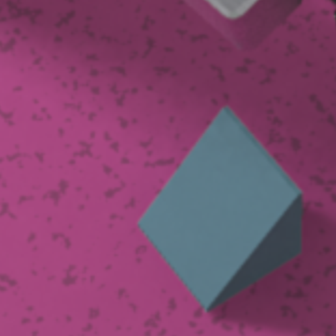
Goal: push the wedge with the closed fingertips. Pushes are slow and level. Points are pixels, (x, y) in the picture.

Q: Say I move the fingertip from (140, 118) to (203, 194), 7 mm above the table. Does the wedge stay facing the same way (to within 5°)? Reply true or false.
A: true
